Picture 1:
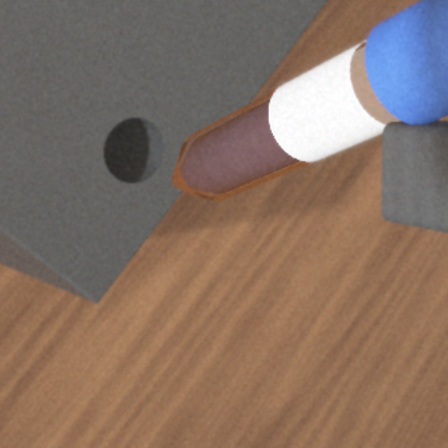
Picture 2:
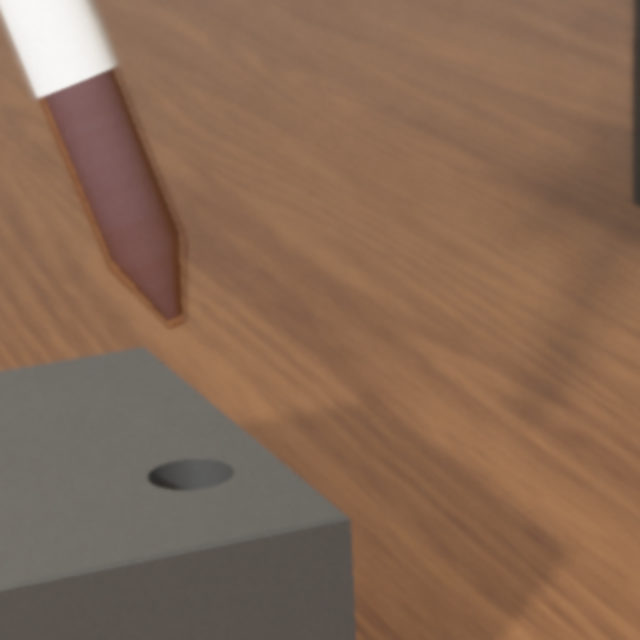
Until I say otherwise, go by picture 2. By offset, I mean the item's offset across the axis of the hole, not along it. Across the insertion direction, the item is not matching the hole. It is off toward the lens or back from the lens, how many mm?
Toward the lens, 4.3 mm.

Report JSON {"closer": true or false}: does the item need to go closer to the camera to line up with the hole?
{"closer": false}

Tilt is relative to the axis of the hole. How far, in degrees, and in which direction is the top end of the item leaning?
17.9° to the left

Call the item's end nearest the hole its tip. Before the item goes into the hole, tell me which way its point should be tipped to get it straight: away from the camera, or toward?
Away

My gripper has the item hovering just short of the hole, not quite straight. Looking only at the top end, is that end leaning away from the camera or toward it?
Away from the camera.
